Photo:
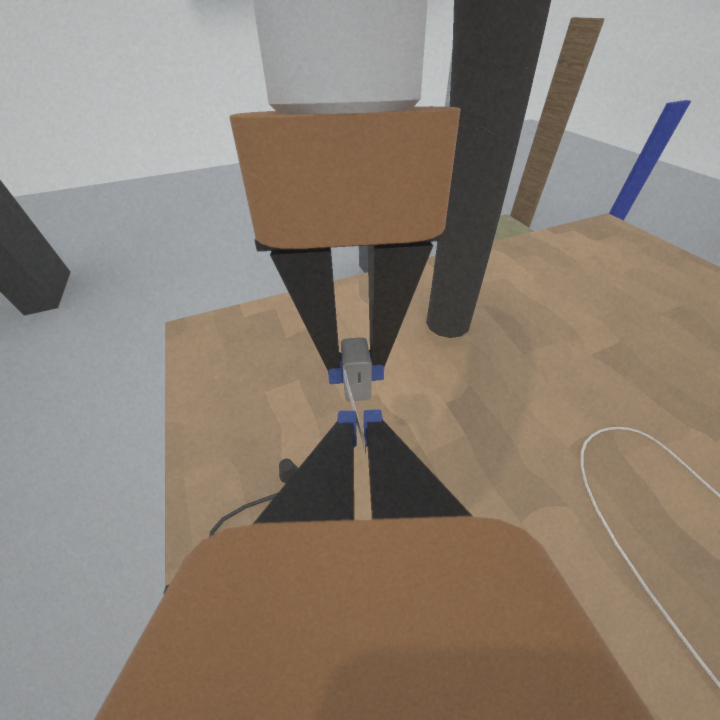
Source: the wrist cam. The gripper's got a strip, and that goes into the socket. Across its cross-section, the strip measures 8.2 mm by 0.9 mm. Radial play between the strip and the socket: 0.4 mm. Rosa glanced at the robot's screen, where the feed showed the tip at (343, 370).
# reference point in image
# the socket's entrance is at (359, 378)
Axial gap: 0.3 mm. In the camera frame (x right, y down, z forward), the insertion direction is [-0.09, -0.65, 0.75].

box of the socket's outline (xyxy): [357, 372, 360, 383]
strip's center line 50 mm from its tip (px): (363, 440)
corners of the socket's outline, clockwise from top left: (357, 372), (360, 372), (360, 383), (358, 383)
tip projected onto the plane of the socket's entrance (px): (343, 369)
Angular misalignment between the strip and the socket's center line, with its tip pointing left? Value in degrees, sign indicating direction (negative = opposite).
+8
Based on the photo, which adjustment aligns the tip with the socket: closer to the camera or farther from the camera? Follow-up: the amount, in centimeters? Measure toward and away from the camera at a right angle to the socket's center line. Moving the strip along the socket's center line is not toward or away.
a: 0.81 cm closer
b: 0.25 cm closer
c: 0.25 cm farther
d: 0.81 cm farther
d
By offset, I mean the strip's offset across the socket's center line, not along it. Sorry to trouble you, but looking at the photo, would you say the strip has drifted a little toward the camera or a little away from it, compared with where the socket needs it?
toward
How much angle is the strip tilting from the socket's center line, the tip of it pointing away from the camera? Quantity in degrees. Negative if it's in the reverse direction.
-2
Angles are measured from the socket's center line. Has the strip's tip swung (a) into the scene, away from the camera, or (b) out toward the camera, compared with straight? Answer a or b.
b
